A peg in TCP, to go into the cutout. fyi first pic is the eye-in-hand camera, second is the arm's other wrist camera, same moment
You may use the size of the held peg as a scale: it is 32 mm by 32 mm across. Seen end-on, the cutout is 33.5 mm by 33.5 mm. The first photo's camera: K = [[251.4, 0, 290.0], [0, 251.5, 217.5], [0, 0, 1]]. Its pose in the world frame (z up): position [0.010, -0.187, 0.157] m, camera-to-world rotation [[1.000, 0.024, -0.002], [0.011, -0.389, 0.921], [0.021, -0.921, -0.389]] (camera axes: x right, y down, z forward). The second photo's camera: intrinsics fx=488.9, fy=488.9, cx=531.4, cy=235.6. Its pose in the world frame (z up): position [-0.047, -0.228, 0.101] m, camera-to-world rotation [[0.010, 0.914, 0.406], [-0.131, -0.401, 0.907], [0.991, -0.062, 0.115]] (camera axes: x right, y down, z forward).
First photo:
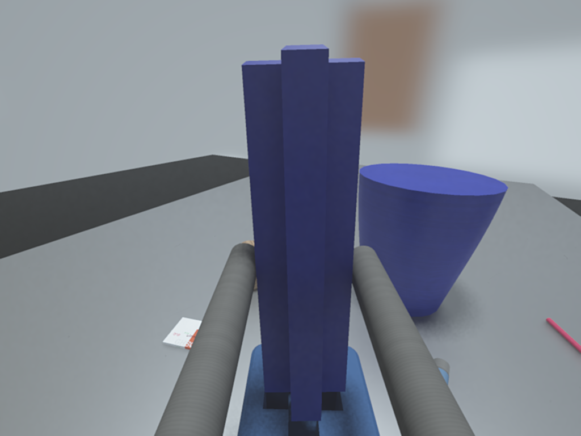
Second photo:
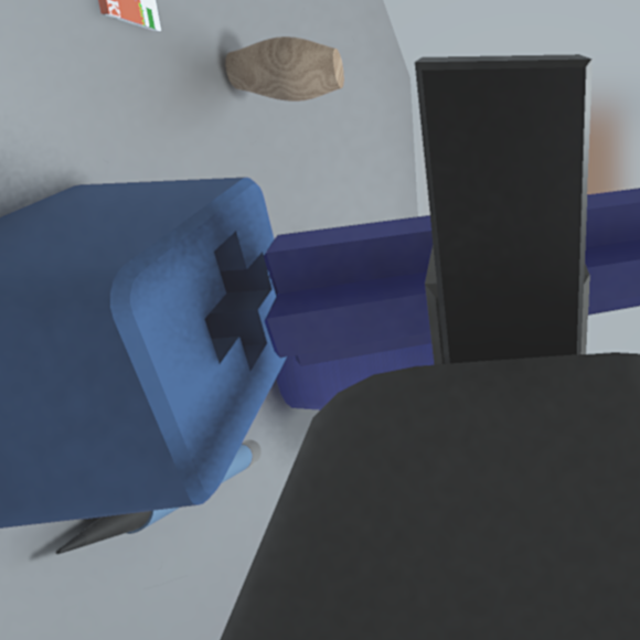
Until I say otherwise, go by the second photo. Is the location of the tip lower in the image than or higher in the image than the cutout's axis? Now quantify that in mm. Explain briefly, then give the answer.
Tip at [284, 302], cutout at [243, 302]
Gap along the axis ≈ 10.0 mm
Pushed straight in, it lands at [241, 305]
Its miss has a component of 3.2 px down in the image
Scale that way ≈ 4.07 px/mm
Offset = 3.2 / 4.07 = 0.8 mm
So: 0.8 mm lower

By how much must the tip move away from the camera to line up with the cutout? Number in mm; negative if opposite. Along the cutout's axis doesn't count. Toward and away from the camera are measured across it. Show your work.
The second photo: tip at [284, 302], cutout at [243, 302]
The first photo: tip at [304, 381], cutout at [302, 394]
Let g be the gap along the axis, d the offset away from the second photo's camera, and s the offset downward in the second photo
s ≈ 0.8 mm
In the second photo it looks 8.8 mm out along the axis: 0.91 g + 0.41 d = 8.8
In the first photo it looks 4.5 mm out along the axis: 0.53 g + 0.77 d - 0.34 s = 4.5
Solving: g = 10.0 mm, d = -0.7 mm
So: 0.7

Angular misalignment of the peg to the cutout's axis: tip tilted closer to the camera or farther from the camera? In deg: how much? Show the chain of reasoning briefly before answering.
If it were straight, the peg would be seen about 70° from end-on
It's seen about 73° from end-on
Its back end leans 73 - 70 = 3° farther from the camera, so its tip points closer to the camera
So: 3° closer
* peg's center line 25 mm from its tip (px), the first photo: [304, 333]
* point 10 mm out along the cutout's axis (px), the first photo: [303, 379]
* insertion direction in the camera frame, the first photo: [-0.02, 0.92, 0.39]
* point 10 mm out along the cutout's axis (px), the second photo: [285, 298]
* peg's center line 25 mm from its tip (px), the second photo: [387, 286]
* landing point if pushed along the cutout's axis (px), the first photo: [303, 397]

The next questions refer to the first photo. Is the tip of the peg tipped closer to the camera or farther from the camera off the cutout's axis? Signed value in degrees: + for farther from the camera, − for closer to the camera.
-5

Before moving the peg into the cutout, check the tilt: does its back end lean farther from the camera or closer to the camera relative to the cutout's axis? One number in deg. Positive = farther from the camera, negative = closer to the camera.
5

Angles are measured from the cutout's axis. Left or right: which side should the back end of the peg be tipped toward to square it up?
Right

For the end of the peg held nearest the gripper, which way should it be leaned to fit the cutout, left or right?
right
